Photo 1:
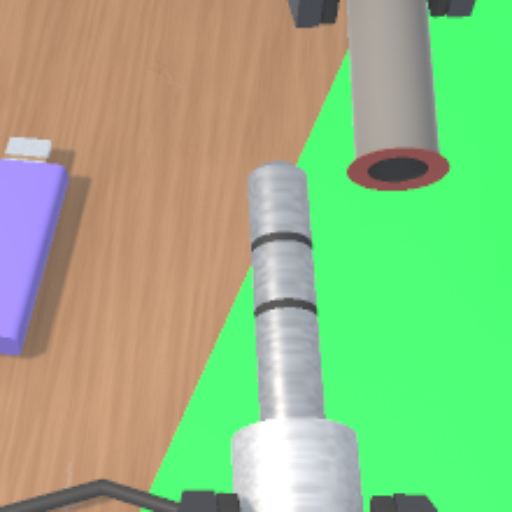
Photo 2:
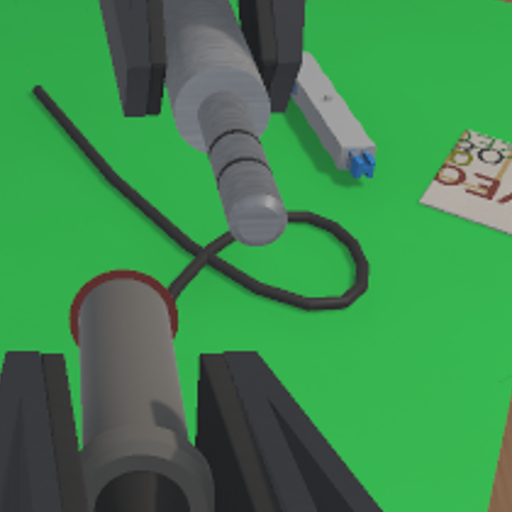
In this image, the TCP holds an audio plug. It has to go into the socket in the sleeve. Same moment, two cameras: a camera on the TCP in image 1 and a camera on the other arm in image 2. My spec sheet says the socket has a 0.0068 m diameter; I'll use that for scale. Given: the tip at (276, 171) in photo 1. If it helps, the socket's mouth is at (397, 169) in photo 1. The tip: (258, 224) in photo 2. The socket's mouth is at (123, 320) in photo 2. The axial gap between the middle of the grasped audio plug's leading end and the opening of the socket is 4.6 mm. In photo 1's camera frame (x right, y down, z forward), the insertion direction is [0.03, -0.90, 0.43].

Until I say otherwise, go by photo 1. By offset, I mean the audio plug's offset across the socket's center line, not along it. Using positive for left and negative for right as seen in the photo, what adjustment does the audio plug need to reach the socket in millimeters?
-13.2 mm
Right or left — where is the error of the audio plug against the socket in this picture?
Left
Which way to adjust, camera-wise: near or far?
Far.
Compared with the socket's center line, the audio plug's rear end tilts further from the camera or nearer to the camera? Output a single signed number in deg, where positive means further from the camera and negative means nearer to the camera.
-4.9
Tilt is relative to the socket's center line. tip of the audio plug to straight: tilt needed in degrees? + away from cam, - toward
-4.9°
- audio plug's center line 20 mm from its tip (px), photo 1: (287, 343)
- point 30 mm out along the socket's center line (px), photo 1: (415, 428)
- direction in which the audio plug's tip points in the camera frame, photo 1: [0.01, -0.86, 0.51]
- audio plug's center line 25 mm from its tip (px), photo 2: (227, 128)
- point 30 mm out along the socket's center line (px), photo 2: (113, 211)
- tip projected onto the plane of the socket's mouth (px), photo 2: (264, 241)
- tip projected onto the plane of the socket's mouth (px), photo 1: (275, 133)
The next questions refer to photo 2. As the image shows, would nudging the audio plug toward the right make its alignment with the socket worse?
Yes
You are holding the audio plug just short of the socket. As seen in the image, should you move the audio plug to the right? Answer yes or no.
No
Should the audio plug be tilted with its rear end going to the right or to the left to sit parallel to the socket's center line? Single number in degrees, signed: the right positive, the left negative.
0.3
